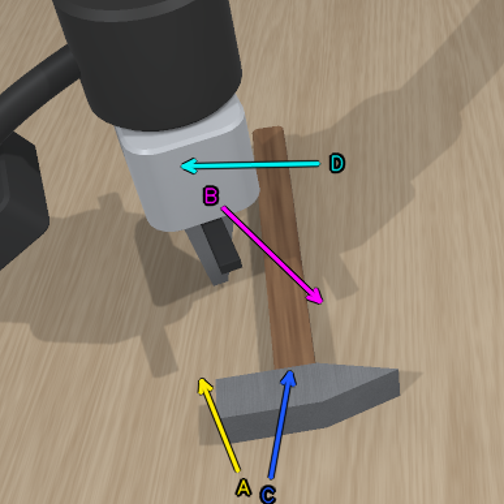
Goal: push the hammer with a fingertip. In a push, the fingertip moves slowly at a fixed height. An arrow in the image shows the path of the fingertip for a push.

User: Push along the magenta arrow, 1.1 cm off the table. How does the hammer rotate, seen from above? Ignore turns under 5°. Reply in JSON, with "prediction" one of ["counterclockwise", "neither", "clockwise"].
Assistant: {"prediction": "clockwise"}
